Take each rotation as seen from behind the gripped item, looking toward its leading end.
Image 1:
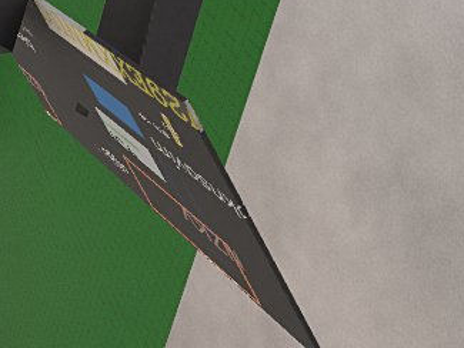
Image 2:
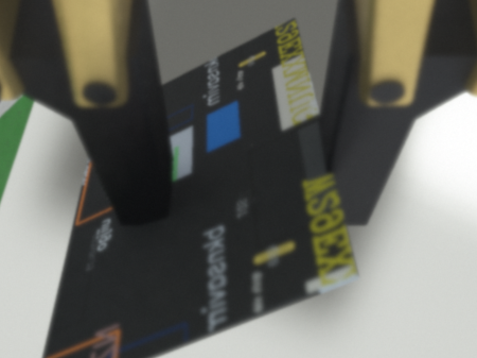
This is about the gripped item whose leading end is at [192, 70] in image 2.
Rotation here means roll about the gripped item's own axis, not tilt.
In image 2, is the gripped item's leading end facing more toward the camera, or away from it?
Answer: Away
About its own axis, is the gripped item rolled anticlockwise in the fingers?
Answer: Yes
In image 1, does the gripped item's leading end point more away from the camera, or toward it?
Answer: Toward
